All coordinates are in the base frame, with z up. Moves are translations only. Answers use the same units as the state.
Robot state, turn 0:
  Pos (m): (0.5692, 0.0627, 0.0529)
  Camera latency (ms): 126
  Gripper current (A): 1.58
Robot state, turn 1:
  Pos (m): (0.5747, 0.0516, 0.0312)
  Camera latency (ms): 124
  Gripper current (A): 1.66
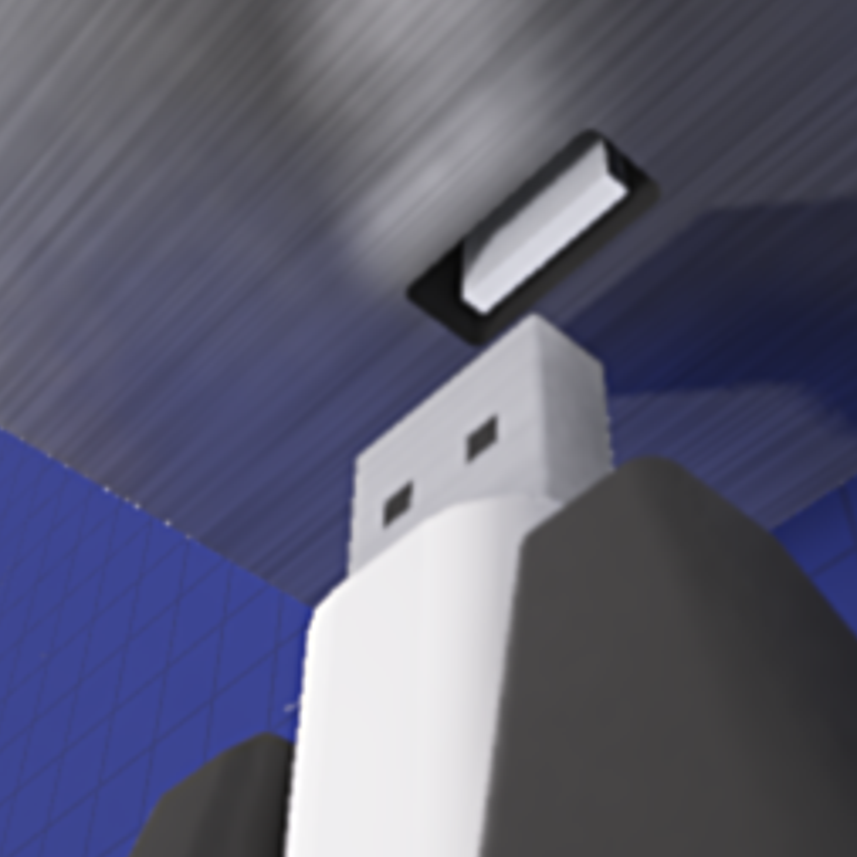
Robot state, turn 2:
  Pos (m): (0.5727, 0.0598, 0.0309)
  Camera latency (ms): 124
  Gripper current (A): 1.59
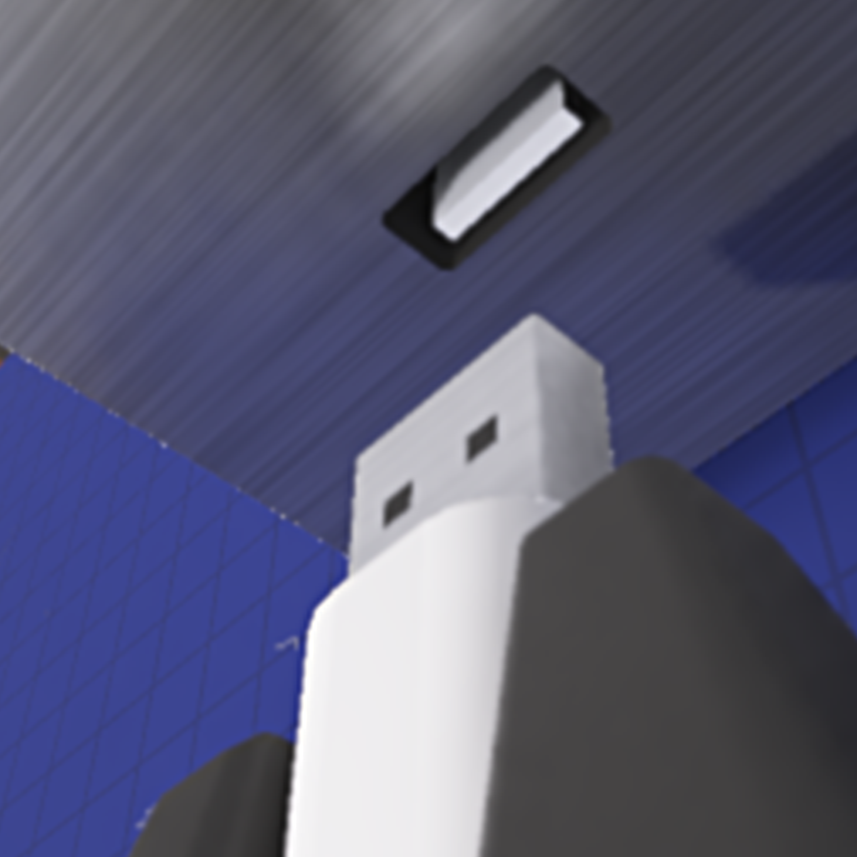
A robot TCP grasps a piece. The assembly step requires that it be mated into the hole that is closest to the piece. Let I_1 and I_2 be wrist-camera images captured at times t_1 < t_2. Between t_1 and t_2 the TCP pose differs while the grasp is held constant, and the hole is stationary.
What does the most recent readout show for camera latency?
124 ms
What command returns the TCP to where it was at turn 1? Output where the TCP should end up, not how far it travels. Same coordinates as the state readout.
(0.5747, 0.0516, 0.0312)
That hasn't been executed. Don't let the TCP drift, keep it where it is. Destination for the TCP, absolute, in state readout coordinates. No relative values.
(0.5727, 0.0598, 0.0309)
